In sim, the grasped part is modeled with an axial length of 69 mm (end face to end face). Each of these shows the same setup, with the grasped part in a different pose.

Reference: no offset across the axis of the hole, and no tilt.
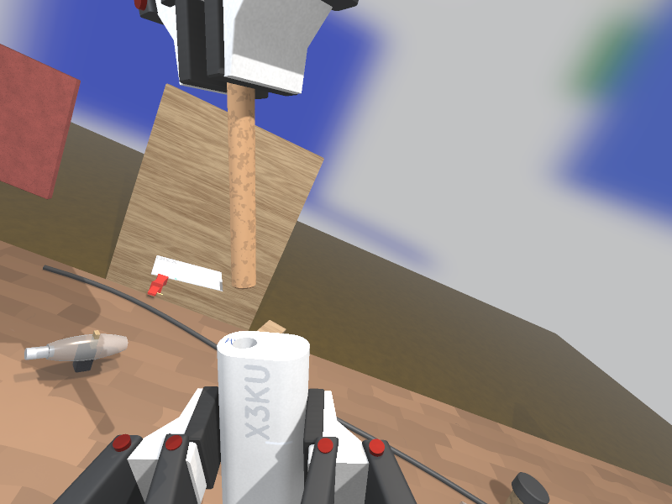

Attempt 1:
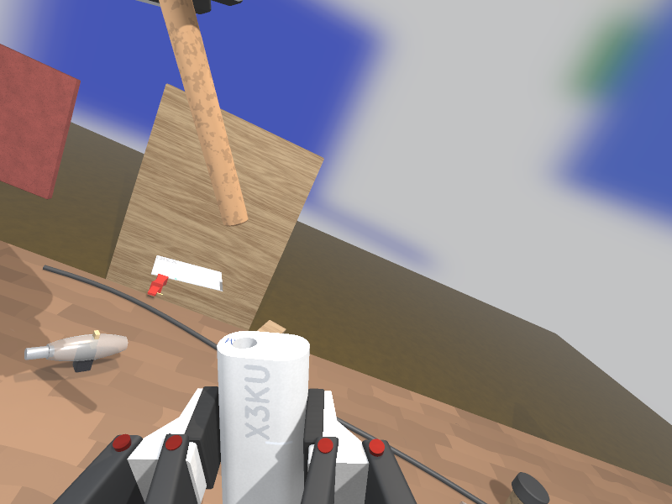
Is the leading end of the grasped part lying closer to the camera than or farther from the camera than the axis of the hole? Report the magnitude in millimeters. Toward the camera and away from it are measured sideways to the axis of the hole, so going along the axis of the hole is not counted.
closer, 0.4 mm
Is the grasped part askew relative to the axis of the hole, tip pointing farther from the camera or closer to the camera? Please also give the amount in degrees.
farther, 6°
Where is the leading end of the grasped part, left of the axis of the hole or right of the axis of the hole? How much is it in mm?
left, 2.0 mm
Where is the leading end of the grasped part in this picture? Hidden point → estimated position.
[236, 222]
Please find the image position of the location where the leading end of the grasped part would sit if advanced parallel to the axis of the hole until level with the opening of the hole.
[238, 342]
